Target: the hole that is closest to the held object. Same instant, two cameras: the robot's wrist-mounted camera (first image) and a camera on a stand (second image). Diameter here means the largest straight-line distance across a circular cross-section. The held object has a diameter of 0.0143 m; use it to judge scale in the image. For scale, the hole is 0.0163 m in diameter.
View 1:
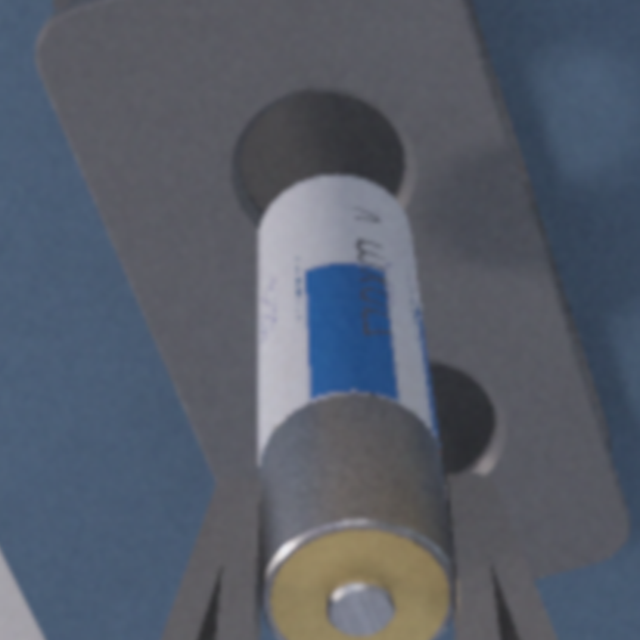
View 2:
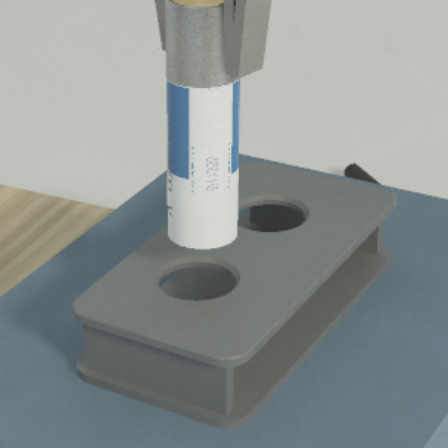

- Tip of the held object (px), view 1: (334, 238)
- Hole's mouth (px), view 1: (323, 171)
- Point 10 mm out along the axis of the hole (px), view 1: (324, 220)
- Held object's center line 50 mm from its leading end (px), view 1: (360, 600)
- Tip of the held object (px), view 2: (202, 234)
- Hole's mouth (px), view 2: (196, 277)
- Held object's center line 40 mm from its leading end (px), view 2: (203, 46)
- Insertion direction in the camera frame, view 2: [0.06, 0.83, 0.56]
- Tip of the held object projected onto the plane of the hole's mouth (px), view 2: (203, 271)
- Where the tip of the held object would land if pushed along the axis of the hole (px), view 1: (333, 194)
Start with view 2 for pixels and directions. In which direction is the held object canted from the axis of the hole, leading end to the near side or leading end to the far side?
Near side
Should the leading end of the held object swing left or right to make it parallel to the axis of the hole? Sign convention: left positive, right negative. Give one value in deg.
-1
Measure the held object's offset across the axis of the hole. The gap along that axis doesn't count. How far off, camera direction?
2 mm too far from the camera.
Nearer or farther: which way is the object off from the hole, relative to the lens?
Farther
